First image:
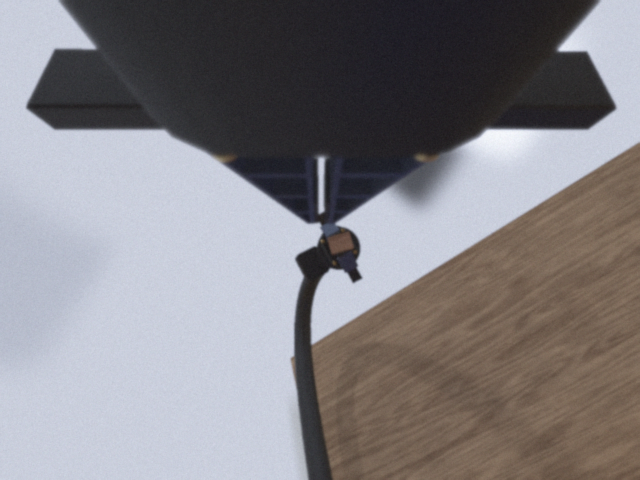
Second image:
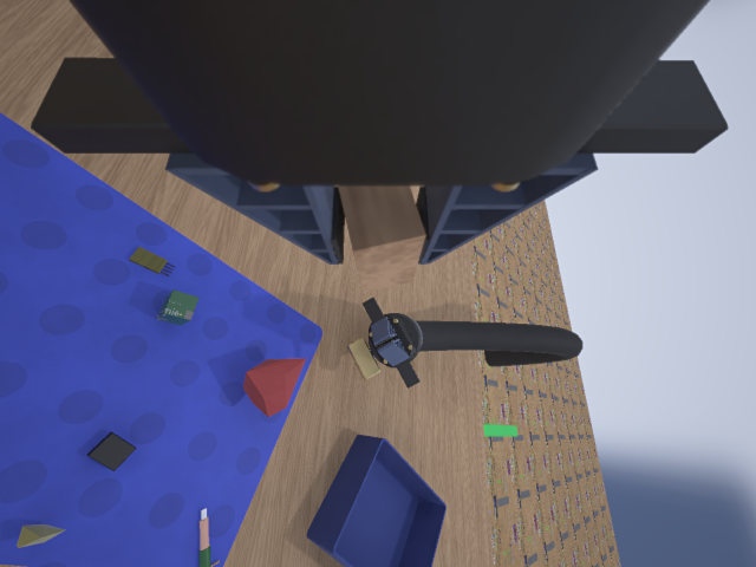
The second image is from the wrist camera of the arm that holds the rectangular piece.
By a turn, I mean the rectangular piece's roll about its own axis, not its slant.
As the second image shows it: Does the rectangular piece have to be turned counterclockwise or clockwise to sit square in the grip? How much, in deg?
Clockwise, 12.8°

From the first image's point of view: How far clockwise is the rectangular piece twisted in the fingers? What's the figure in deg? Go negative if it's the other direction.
+12.8

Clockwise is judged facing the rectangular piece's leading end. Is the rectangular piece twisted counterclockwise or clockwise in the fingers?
Clockwise
